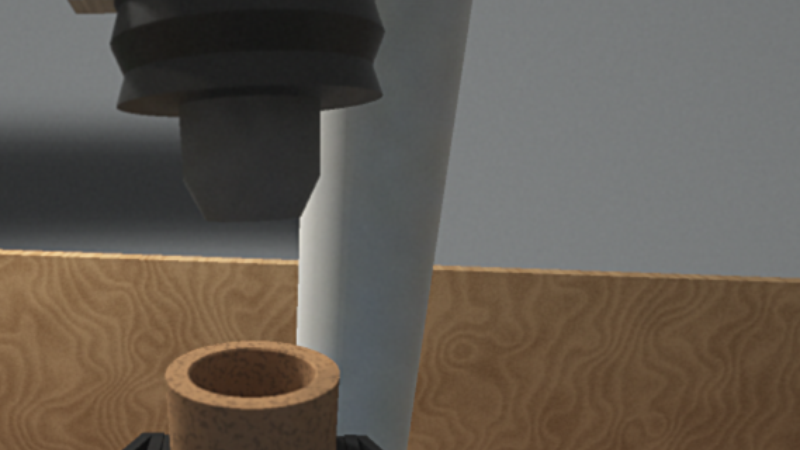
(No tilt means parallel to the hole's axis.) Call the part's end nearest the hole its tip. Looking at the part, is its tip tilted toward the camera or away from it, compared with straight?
toward

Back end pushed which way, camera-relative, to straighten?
Toward the camera.

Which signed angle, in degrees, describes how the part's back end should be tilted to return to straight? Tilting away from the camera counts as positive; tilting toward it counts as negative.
-5°

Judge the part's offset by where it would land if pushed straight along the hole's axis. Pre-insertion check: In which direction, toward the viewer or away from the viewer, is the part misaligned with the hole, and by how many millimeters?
Toward the viewer, 3.9 mm

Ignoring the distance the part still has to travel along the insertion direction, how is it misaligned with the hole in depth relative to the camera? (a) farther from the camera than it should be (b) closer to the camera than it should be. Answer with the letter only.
b

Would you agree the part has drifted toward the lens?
Yes

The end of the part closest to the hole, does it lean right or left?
It leans right.

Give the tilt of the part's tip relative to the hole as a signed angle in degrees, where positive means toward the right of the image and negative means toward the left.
+2°

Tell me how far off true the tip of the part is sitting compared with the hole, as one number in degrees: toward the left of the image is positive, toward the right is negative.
-2°
